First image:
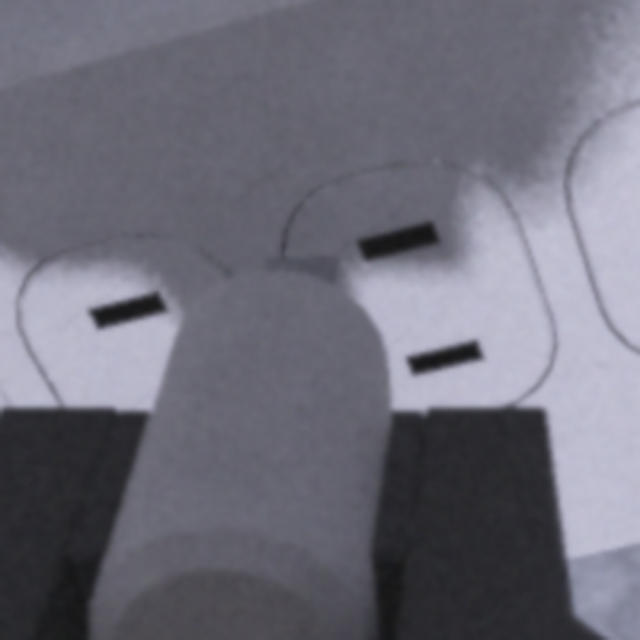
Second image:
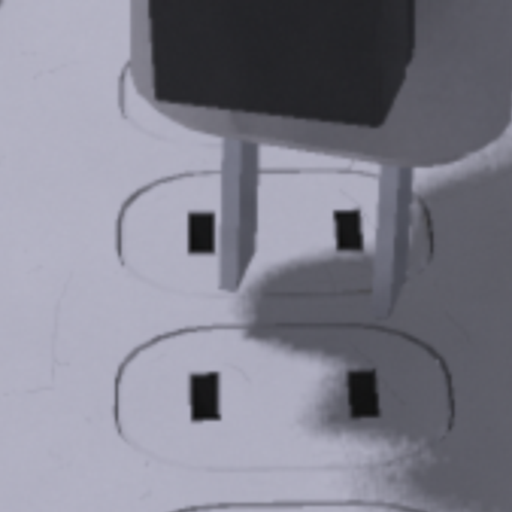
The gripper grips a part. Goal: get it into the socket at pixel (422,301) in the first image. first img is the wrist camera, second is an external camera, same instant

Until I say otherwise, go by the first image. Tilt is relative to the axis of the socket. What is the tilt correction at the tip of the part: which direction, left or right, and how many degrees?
Right, 1.9°
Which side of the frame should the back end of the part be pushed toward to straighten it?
Left
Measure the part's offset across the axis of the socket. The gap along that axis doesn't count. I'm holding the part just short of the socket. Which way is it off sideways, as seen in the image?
Left.
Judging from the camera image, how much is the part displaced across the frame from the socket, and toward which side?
9.2 mm toward the left
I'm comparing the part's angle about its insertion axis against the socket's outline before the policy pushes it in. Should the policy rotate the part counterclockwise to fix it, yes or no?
Yes.
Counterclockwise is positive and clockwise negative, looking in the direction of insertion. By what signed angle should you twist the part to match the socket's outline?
+15.8°
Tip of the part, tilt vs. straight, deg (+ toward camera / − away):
-3.7°
